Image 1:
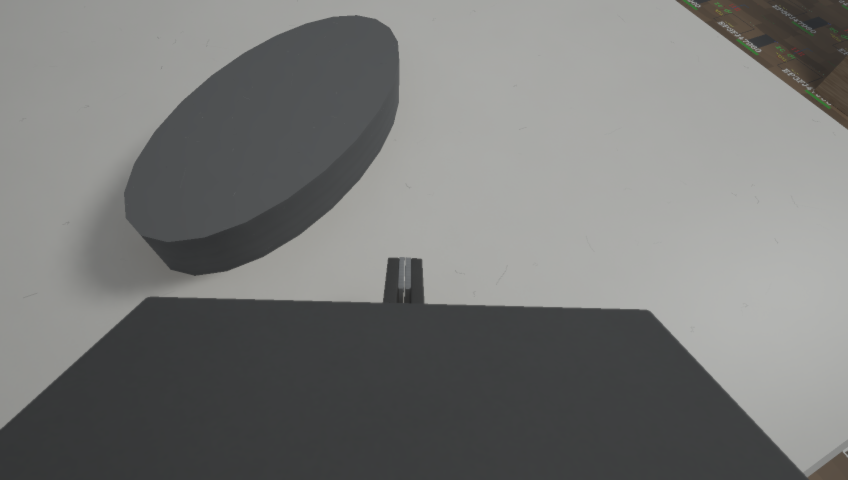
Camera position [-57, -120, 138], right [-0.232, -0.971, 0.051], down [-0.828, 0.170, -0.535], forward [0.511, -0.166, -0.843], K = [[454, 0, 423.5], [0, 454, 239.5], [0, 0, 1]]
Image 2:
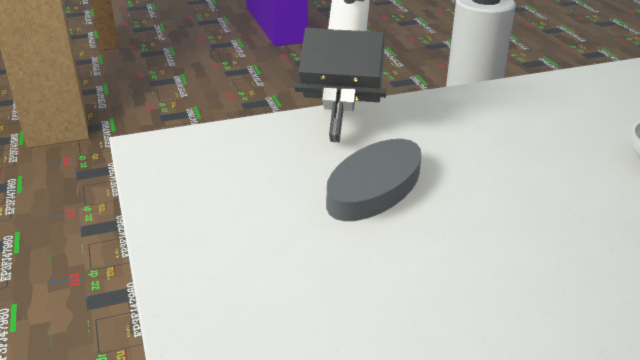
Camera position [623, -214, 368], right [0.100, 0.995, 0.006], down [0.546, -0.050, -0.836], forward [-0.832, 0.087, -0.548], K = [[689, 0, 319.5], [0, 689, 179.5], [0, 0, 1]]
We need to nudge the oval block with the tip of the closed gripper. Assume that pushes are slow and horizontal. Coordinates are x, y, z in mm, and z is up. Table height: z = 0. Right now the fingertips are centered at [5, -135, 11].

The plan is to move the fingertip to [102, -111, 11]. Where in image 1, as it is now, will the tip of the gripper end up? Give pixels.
[297, 88]

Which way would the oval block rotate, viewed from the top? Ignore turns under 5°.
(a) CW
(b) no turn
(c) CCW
c
